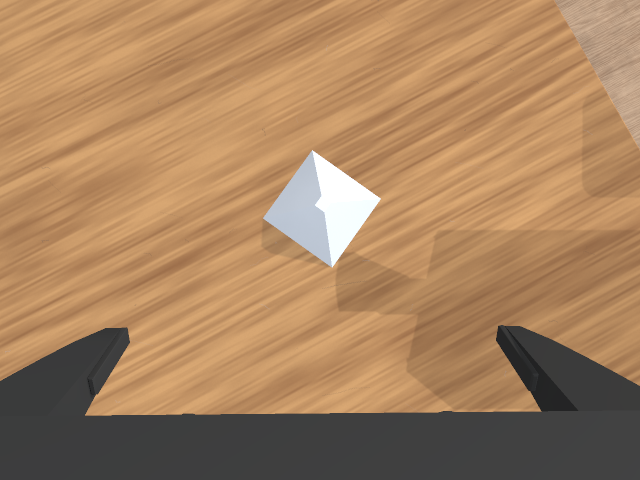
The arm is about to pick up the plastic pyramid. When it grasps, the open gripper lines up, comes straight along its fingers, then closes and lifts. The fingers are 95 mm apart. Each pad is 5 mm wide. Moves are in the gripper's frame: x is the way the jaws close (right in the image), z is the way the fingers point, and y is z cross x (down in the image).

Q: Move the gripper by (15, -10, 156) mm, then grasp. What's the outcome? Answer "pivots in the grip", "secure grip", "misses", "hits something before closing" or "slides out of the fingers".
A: misses
